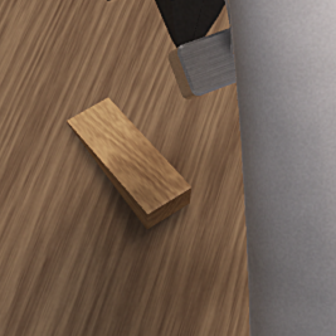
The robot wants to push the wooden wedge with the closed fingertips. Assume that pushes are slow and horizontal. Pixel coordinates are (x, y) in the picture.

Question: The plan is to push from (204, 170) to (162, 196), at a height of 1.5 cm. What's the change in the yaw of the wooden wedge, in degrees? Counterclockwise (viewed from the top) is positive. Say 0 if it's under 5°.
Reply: -22
